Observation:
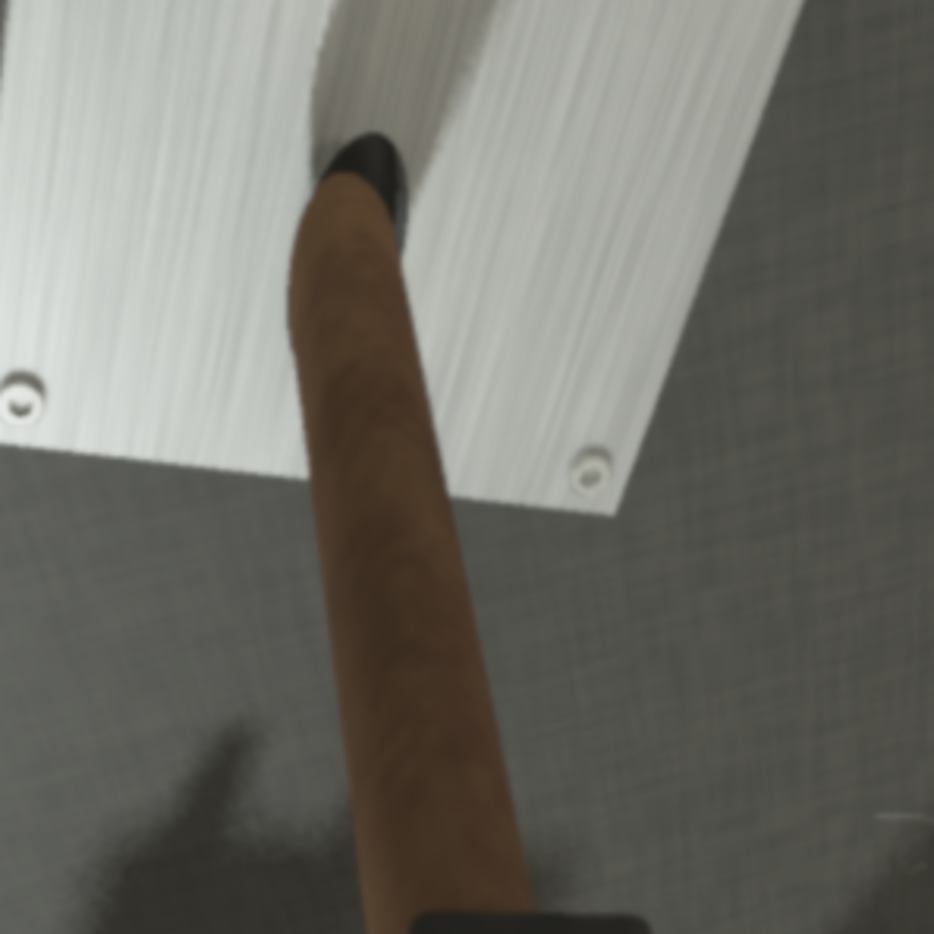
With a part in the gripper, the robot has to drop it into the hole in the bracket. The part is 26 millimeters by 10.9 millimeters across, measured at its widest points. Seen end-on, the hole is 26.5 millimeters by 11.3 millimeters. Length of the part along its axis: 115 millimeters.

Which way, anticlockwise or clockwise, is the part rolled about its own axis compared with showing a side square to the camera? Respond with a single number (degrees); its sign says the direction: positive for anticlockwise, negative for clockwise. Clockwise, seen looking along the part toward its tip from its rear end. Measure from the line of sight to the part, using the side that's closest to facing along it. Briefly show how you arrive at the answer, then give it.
Across its tip, its midline runs from [287, 304] to [403, 299]
Square to the camera, that would run from [288, 311] to [402, 292]
So it's rolled about 8° clockwise
Final answer: -8
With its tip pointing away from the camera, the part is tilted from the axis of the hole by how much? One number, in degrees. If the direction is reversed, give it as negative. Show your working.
If it were straight, the part would be seen about 28° from end-on
It's seen about 33° from end-on
Its rear end leans 33 - 28 = 5° further from the camera, so its tip points nearer to the camera
Final answer: -5
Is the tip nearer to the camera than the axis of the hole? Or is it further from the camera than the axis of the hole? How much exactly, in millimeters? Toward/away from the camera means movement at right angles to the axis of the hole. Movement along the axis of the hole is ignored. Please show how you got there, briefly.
Tip at [345, 302], hole at [346, 261]
Gap along the axis ≈ 15.0 mm
Pushed straight in, it lands at [317, 233]
Its miss has a component of 37.5 px nearer to the camera
Scale that way ≈ 9.43 px/mm
Offset = 37.5 / 9.43 = 4.0 mm
Final answer: nearer, 4.0 mm
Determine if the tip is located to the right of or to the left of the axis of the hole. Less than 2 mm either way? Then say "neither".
neither
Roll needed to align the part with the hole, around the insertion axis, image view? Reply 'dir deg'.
cw 15
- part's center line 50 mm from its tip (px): [407, 673]
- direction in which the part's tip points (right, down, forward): [-0.13, -0.75, 0.65]
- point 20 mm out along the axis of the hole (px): [386, 355]
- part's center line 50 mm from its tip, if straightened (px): [472, 608]
